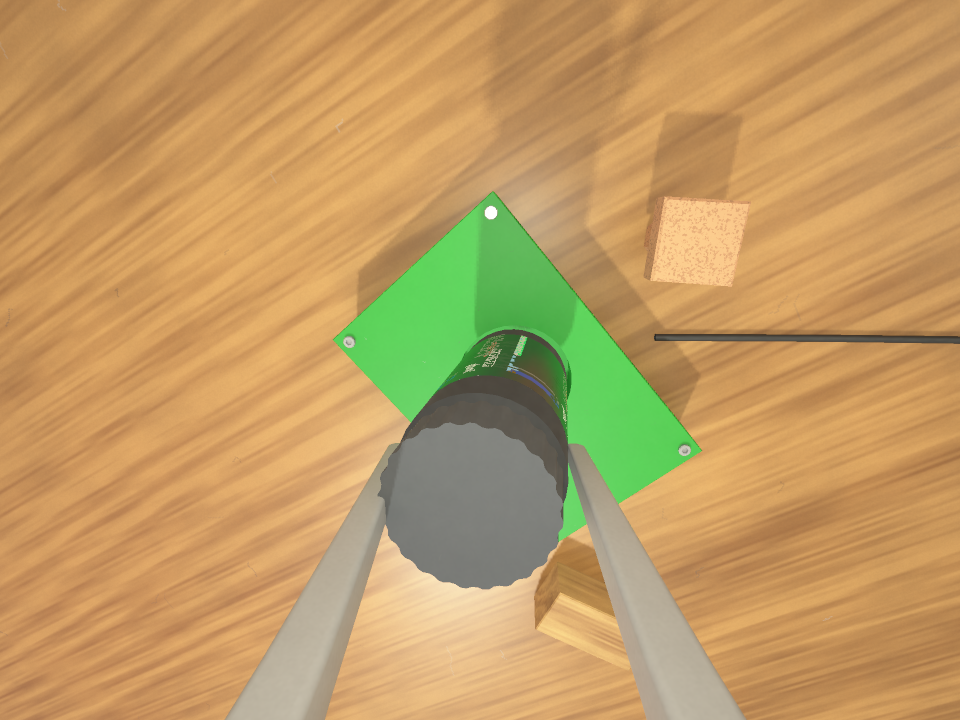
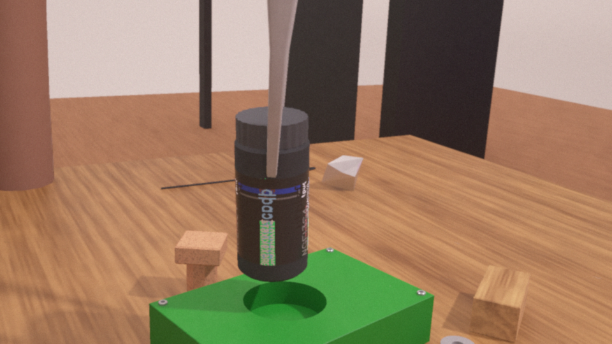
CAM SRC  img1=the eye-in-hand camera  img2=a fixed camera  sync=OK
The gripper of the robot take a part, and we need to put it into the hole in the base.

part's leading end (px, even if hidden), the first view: [513, 379]
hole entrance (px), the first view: [514, 380]
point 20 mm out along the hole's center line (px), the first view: [513, 398]
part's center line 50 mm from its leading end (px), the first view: [494, 434]
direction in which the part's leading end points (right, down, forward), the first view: [0.17, -0.27, 0.95]
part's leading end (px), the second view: [272, 265]
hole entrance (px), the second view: [285, 299]
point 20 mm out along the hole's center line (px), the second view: [286, 267]
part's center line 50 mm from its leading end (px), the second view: [272, 182]
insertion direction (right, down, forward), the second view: [-0.04, 0.96, 0.27]
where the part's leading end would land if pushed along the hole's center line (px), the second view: [271, 299]
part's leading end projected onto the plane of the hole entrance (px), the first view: [514, 363]
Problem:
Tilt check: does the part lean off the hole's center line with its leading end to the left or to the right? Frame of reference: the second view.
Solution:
right
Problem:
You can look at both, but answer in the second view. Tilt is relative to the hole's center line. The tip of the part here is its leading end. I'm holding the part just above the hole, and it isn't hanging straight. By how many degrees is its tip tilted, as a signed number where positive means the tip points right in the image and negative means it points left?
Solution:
2°
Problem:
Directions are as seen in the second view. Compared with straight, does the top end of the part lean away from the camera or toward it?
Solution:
toward
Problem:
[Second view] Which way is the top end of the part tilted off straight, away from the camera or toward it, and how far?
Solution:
Toward the camera, 5 degrees
